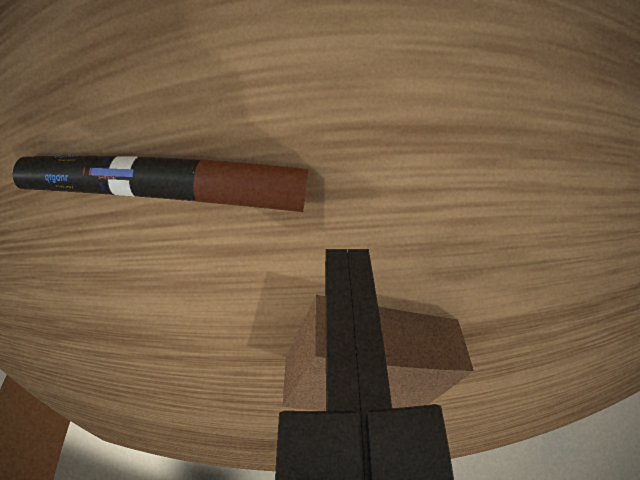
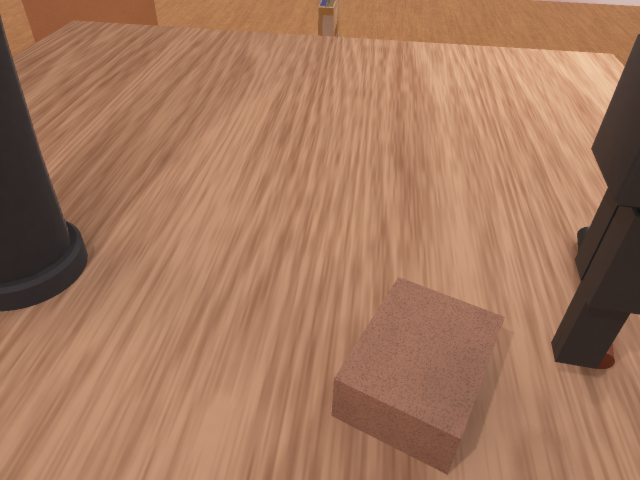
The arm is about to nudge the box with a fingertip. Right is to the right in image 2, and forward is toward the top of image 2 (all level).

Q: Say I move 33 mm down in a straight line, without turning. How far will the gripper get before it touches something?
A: About 24 mm
